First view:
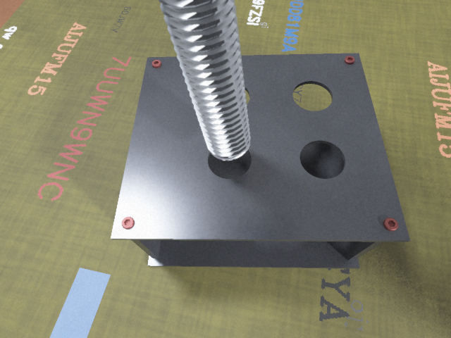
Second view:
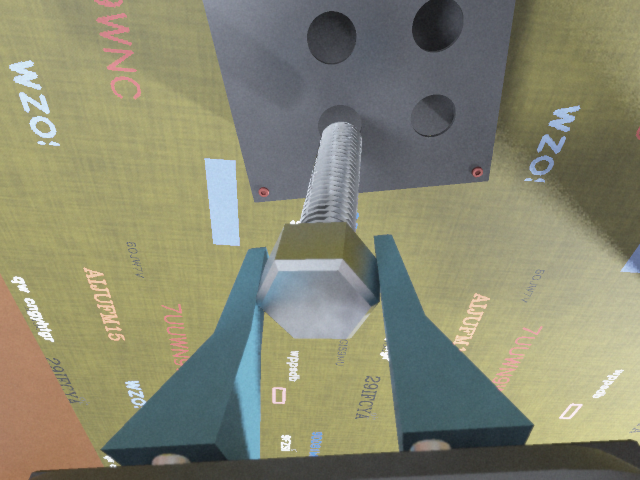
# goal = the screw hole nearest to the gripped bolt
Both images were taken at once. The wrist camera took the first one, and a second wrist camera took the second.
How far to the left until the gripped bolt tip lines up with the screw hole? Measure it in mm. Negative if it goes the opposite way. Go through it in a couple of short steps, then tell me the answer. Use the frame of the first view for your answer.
Tip at (229, 143), screw hole at (229, 159)
Gap along the axis ≈ 12.1 mm
Pushed straight in, it lands at (230, 160)
Its miss has a component of 0.5 px to the right
Scale that way ≈ 2.51 px/mm
Offset = 0.5 / 2.51 = 0.2 mm
Final answer: 0.2
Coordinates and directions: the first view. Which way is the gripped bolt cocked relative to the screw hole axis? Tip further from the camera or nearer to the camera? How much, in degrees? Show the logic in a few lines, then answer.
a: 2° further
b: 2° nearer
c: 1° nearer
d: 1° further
If it were straight, the gripped bolt would be seen about 33° from end-on
It's seen about 35° from end-on
Its back end leans 35 - 33 = 2° further from the camera, so its tip points nearer to the camera
Final answer: b
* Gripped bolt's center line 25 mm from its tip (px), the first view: (218, 94)
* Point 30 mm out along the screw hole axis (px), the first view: (226, 110)
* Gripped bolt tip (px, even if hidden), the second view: (341, 140)
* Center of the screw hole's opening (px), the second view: (339, 126)
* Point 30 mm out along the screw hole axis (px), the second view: (341, 163)
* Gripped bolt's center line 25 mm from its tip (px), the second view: (336, 173)
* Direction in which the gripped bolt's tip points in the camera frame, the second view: [0.11, -0.62, 0.78]
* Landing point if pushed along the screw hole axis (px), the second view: (340, 126)
